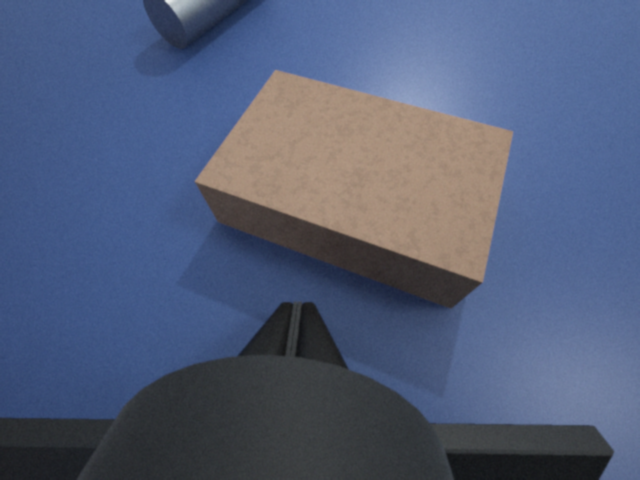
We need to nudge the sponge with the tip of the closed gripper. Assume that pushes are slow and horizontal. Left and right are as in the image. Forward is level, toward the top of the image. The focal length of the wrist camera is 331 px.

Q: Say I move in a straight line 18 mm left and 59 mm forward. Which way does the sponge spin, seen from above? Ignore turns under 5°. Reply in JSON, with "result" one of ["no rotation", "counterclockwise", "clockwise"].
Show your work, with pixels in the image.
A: The push goes from (298, 316) to (259, 178).
In the image, it goes mostly up.
The center of mass is at (356, 179).
The push's line passes left of the center of mass.
Pushing up, left of the center of mass, turns it clockwise.
Answer: {"result": "clockwise"}

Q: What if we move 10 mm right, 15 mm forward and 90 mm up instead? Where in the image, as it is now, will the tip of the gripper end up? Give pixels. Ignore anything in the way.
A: (327, 7)

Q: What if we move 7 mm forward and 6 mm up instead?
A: (298, 290)

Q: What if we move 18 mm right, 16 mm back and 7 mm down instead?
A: (351, 366)

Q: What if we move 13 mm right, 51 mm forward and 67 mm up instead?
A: (338, 23)

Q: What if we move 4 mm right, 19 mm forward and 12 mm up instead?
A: (308, 252)
